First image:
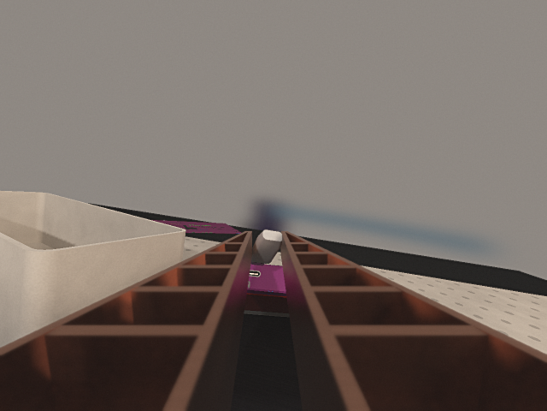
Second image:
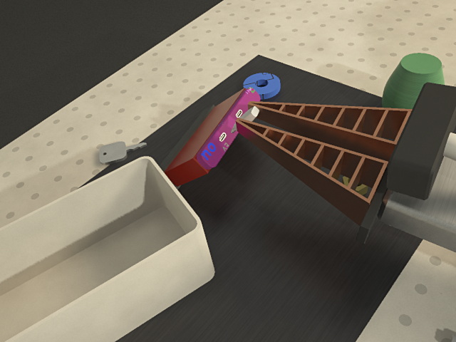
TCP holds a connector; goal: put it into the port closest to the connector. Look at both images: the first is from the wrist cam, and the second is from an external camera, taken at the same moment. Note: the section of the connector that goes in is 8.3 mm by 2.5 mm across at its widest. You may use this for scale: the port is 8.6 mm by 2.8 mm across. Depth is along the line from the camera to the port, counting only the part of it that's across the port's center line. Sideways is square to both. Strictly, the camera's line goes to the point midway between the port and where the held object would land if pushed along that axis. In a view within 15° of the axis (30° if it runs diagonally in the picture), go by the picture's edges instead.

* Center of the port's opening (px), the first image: [253, 273]
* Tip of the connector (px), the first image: [257, 263]
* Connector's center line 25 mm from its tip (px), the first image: [270, 240]
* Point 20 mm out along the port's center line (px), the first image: [257, 261]
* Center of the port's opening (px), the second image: [222, 137]
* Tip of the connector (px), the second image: [233, 130]
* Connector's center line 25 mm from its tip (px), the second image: [251, 114]
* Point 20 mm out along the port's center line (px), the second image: [237, 129]
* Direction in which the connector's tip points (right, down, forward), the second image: [-0.57, 0.41, 0.71]
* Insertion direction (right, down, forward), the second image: [-0.60, 0.25, 0.76]
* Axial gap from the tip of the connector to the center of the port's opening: 15.1 mm
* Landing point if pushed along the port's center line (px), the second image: [222, 135]
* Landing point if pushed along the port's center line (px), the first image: [254, 272]

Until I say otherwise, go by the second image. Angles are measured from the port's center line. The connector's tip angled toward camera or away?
toward

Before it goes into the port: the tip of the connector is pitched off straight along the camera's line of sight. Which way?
Toward the lens

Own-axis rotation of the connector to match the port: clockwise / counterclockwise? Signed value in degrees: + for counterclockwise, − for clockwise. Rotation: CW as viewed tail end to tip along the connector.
-2

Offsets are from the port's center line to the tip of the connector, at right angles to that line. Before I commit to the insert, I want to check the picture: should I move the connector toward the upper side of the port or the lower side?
Move it toward the lower side in the picture.

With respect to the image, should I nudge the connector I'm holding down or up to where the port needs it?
down

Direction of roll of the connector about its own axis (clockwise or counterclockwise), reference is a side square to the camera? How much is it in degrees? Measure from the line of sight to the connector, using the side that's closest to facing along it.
Hard to tell from this view: somewhere between 8° clockwise and 25° counterclockwise. A closer look or another angle would help.
